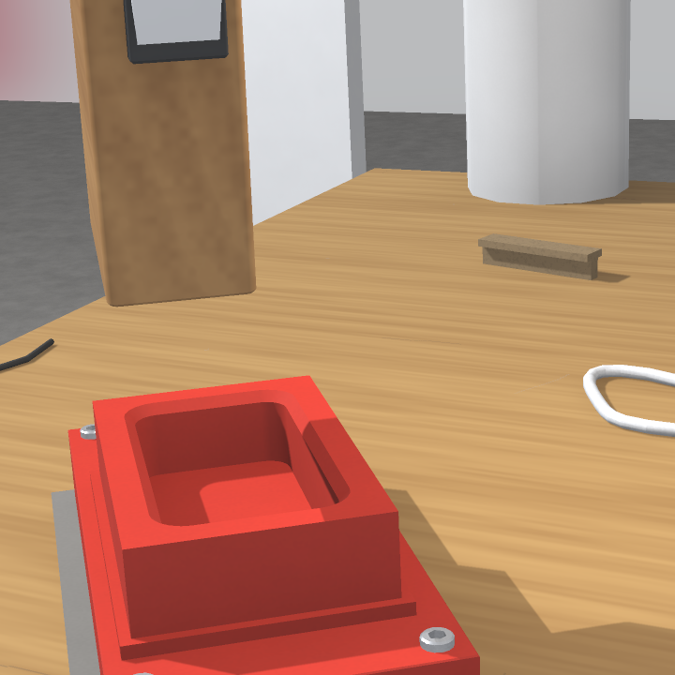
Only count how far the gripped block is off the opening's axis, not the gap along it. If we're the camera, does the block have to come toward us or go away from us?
toward us
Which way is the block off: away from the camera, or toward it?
away
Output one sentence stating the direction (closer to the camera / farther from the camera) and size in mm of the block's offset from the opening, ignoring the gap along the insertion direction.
The block is 6.6 mm farther from the camera.
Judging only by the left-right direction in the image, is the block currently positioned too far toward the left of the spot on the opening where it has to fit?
Yes
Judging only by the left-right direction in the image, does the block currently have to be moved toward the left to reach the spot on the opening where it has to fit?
No
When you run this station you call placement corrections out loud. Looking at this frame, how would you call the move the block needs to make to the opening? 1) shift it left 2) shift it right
2
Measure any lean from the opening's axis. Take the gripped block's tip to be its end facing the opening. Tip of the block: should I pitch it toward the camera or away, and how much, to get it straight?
Toward, 3°
